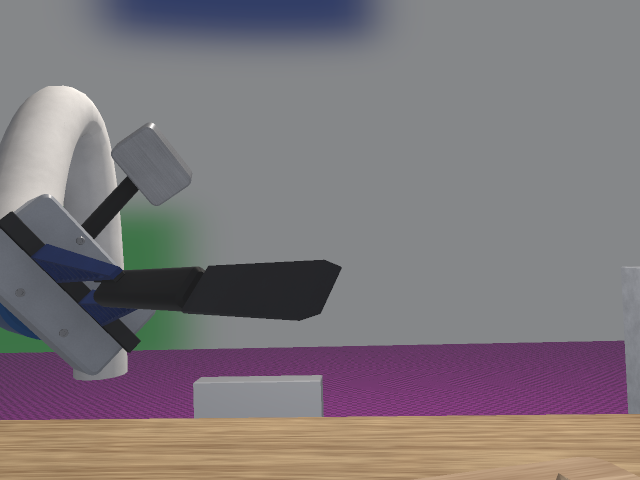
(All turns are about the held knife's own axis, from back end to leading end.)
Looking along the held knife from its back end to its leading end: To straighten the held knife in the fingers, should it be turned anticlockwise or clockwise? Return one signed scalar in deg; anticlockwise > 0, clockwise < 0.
11
